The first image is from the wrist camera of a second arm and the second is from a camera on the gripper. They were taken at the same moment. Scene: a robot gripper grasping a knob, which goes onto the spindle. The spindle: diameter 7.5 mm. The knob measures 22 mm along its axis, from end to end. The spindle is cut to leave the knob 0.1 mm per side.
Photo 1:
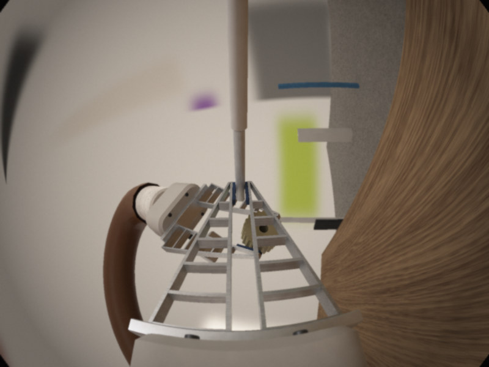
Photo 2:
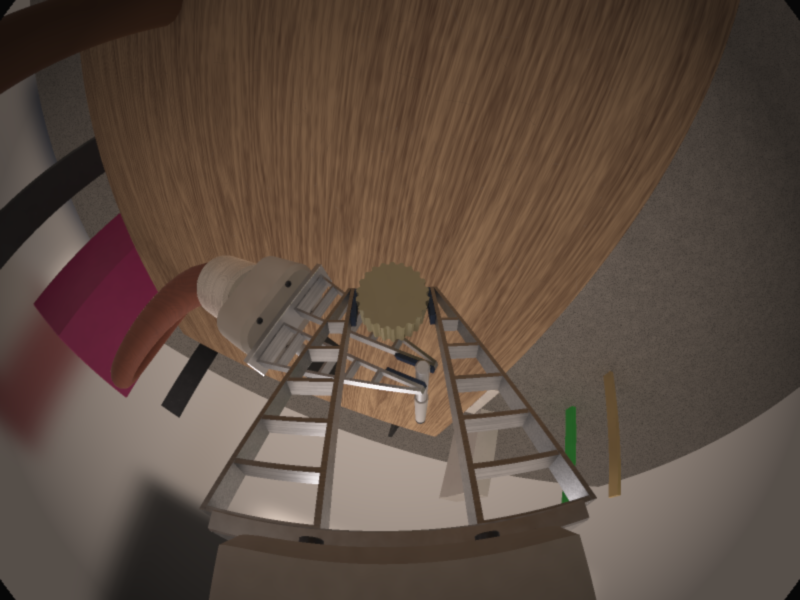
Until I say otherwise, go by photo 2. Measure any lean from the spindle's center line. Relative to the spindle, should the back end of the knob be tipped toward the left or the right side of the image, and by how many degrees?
Toward the left side, 3 degrees

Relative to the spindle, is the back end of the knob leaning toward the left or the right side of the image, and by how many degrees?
Toward the right side, 3 degrees

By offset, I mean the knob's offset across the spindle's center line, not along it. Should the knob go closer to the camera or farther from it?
Closer

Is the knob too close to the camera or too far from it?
Too far

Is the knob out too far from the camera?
Yes

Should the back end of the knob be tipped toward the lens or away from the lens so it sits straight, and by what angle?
Away from the lens, 9°

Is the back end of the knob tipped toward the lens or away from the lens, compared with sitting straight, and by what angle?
Toward the lens, 9°

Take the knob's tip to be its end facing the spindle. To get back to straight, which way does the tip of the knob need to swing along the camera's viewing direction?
Toward the camera

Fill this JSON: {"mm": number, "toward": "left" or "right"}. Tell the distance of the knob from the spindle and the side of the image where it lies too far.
{"mm": 12.7, "toward": "left"}

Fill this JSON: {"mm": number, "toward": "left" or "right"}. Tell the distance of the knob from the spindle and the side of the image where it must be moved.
{"mm": 12.7, "toward": "right"}

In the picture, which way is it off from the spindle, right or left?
left
